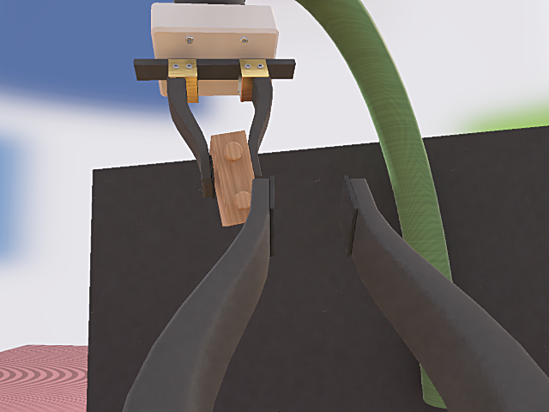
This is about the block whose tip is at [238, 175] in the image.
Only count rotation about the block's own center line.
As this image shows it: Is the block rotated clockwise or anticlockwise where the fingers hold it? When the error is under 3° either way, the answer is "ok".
anticlockwise

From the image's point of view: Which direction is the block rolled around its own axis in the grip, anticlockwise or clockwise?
anticlockwise
